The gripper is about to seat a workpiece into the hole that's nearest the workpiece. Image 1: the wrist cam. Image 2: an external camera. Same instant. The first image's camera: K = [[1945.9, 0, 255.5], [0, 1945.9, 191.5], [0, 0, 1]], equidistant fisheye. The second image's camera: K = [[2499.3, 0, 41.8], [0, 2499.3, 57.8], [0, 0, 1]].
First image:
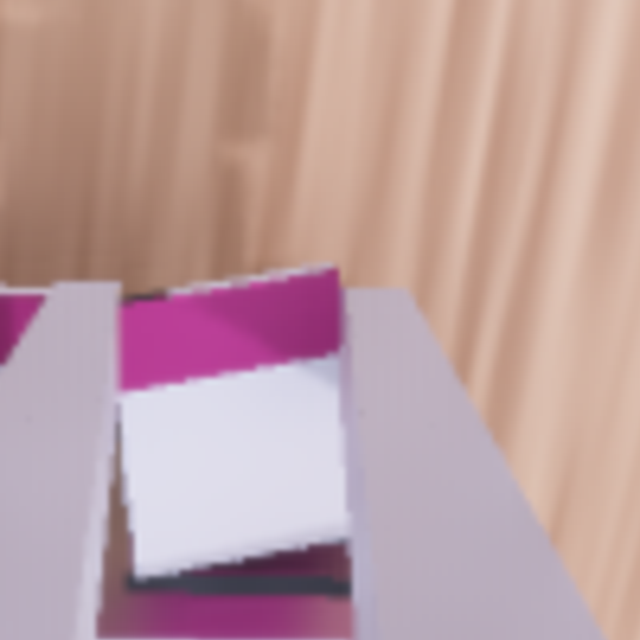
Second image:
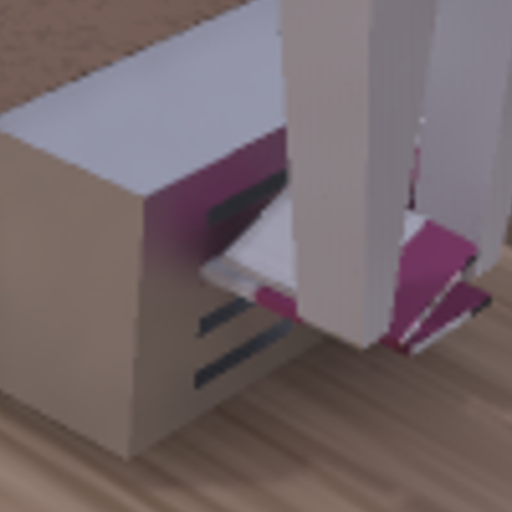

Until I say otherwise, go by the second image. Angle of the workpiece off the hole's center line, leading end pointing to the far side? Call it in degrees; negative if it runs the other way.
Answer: -6.6
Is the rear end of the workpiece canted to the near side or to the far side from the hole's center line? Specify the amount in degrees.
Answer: far side, 6.6°
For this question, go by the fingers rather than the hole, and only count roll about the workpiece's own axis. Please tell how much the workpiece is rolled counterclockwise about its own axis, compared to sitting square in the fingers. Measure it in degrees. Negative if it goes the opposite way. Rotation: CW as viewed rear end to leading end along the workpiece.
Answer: 16.1
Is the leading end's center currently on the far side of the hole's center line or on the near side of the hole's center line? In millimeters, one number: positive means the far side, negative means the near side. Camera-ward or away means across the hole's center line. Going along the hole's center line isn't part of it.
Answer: 1.7
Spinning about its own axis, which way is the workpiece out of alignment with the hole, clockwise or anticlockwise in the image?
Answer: It's out anticlockwise.
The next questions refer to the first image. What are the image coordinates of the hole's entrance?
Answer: (242, 585)
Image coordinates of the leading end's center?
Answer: (243, 554)
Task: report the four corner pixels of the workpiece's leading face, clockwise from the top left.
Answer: (133, 570), (345, 528), (351, 537), (137, 580)
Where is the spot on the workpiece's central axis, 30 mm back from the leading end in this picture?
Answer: (225, 301)
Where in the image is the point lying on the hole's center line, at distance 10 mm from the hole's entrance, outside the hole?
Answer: (245, 509)
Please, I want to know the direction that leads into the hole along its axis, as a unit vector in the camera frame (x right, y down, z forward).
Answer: [-0.03, 0.90, 0.43]
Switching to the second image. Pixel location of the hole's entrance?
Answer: (257, 192)
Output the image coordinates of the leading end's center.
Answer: (265, 213)
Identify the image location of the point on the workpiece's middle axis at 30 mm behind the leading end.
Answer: (429, 290)
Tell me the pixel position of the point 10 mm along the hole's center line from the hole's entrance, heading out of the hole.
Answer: (308, 214)
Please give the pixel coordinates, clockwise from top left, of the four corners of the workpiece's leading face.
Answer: (307, 164), (307, 174), (222, 264), (222, 254)
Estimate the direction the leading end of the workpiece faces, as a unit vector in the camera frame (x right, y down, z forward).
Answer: [-0.79, -0.36, 0.50]
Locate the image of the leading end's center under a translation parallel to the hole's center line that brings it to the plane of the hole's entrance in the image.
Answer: (256, 209)
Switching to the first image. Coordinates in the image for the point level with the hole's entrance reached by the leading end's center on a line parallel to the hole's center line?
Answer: (242, 568)
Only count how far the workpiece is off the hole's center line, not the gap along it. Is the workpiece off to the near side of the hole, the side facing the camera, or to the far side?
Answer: far
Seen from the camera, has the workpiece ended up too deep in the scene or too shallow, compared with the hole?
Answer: Too deep
